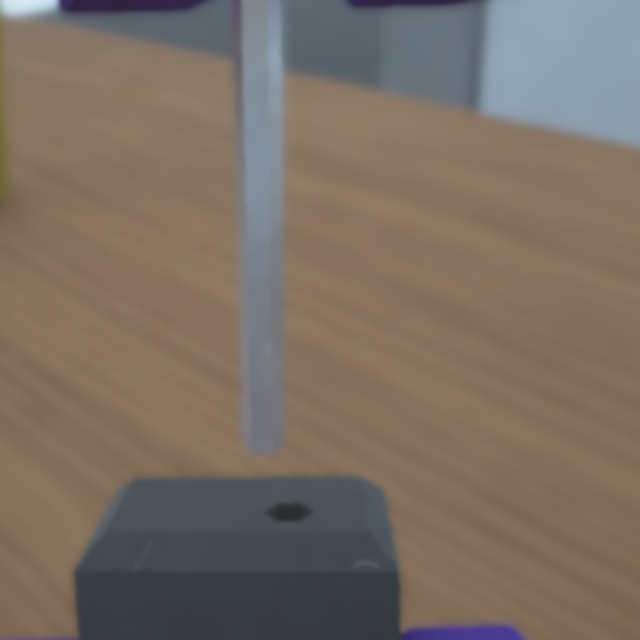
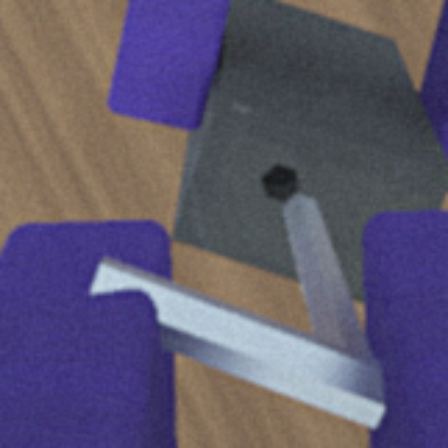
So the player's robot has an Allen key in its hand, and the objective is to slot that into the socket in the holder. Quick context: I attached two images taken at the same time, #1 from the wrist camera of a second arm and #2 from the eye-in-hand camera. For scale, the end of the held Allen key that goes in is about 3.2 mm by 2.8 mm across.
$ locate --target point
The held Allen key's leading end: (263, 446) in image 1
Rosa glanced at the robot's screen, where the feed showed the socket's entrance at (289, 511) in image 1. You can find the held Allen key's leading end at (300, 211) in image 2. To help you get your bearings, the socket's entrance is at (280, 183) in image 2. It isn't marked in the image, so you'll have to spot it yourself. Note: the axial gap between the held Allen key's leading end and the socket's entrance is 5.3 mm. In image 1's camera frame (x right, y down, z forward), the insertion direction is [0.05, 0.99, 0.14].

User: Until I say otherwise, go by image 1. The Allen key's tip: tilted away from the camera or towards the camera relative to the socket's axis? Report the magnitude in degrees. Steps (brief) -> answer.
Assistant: If it were straight, the Allen key would be seen about 70° from end-on
It's seen about 59° from end-on
Its tail end leans 70 - 59 = 11° towards the camera, so its tip points away from the camera
=> 11° away
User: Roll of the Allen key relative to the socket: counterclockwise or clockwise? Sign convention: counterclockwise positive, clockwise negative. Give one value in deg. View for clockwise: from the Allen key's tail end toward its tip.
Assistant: -1
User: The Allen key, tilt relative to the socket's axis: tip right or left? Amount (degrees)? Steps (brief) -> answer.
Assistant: Tip at (263, 446)
30 mm back along its center line: (256, 40)
If it were straight, that would be at (246, 40)
The difference has a component of 11.4 px right
At about 14.74 px/mm, that's 11.4 / 14.74 = 0.8 mm
Its tail end leans asin(0.8 / 30) = 2° that way, so its tip points left
=> 2° left
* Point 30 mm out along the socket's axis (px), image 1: (273, 115)
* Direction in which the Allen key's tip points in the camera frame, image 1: [0.03, 0.94, 0.33]
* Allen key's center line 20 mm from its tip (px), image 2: (319, 272)
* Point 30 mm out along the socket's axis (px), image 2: (290, 358)
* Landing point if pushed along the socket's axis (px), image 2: (298, 188)
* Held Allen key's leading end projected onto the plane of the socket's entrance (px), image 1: (266, 512)
